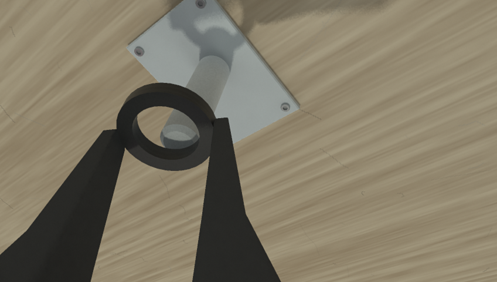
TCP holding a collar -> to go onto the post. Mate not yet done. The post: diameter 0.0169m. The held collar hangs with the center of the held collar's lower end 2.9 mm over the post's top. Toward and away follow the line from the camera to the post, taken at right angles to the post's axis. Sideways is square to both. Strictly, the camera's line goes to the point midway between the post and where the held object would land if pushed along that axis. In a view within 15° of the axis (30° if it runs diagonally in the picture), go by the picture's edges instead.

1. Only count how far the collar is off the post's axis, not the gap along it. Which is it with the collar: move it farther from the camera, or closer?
Move it farther from the camera, 10 mm.

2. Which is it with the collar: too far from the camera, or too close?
Too close to the camera, 10 mm.

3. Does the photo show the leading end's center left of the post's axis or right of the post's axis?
left

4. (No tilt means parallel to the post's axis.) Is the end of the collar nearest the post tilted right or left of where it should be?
left

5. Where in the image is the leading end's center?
x=169, y=123

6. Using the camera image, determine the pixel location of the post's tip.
x=178, y=144

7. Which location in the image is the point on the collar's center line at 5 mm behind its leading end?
x=166, y=132

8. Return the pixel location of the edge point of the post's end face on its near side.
x=184, y=133

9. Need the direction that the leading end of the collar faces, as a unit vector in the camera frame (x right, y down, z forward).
[0.06, -0.62, 0.78]

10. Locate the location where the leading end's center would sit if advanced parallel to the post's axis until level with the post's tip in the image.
x=172, y=119

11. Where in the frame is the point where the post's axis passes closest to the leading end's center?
x=176, y=148

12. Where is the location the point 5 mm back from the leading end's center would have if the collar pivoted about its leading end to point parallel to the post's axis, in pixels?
x=165, y=131
